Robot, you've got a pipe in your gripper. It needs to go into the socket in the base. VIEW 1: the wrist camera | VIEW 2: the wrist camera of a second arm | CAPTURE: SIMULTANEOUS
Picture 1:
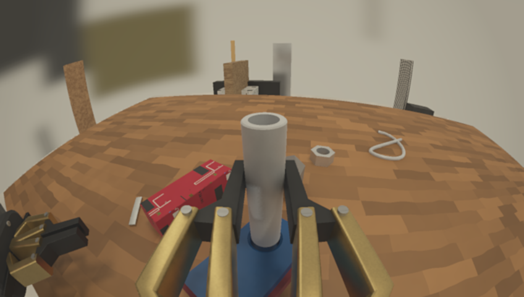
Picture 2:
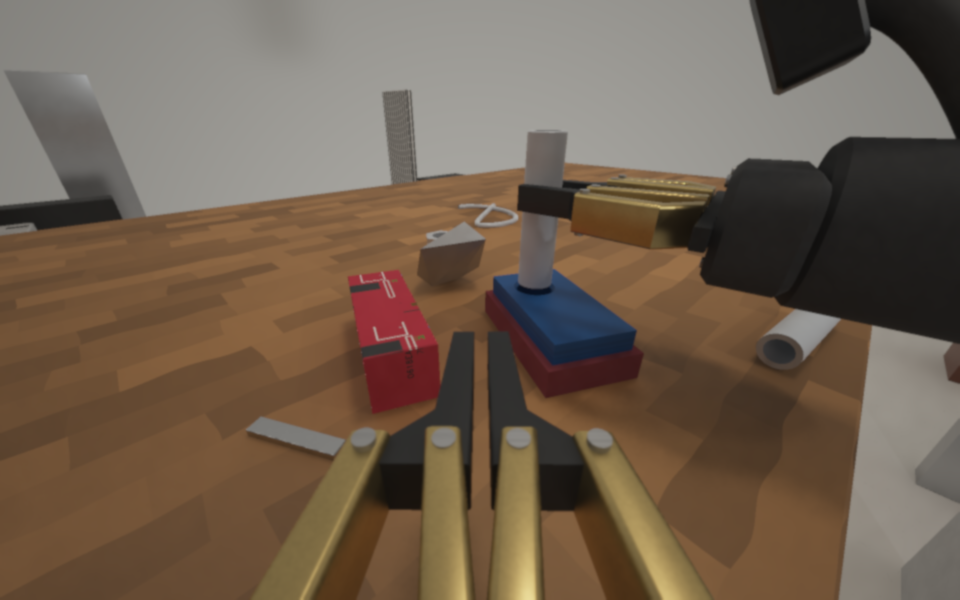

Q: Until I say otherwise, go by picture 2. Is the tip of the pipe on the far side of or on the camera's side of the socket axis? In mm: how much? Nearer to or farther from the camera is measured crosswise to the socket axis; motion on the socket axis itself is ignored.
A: 0 mm
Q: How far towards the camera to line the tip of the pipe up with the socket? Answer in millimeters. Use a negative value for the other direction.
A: 0
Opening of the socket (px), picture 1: [265, 237]
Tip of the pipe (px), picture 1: [265, 235]
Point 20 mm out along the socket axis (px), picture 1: [265, 221]
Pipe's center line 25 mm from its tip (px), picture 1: [265, 213]
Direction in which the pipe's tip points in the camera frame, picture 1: [0.02, 0.87, 0.49]
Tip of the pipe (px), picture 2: [534, 281]
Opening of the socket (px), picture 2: [534, 286]
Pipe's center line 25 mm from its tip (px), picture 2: [537, 245]
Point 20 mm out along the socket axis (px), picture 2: [536, 257]
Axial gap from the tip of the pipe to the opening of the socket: 3 mm
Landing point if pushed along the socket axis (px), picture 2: [534, 286]
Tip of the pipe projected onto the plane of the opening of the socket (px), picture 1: [265, 237]
